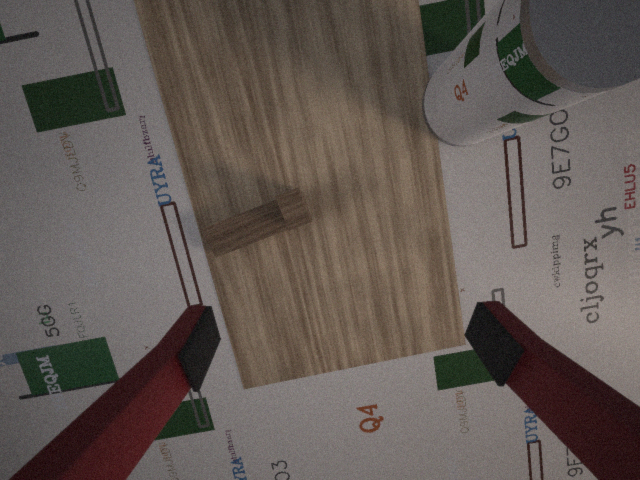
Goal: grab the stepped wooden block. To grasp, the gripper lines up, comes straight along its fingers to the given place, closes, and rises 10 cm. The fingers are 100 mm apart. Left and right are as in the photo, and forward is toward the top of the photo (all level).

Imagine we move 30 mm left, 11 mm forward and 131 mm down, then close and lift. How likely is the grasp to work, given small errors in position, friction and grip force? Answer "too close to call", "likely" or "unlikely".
unlikely

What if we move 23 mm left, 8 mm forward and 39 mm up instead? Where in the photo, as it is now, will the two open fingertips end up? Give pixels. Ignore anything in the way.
[46, 370] and [478, 363]

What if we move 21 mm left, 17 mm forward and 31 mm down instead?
[198, 262] and [394, 259]

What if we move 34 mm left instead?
[130, 323] and [384, 319]

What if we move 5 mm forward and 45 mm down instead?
[248, 277] and [421, 274]
